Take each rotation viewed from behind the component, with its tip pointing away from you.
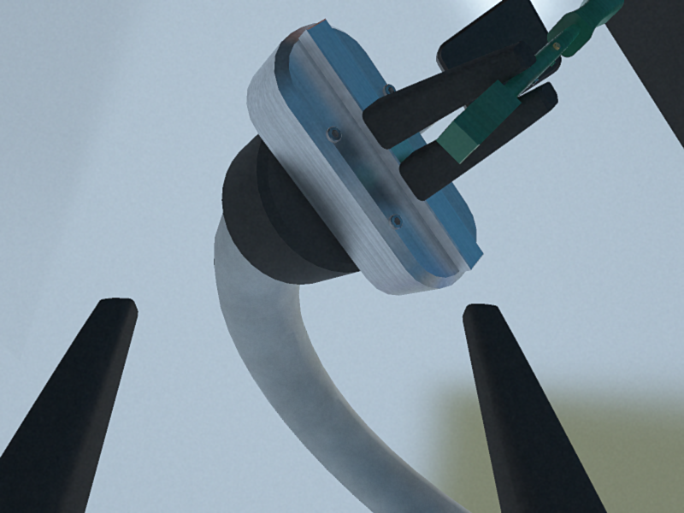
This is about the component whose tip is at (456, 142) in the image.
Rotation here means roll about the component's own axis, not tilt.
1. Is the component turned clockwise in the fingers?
Yes
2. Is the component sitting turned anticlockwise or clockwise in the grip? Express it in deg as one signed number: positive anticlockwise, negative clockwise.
-16
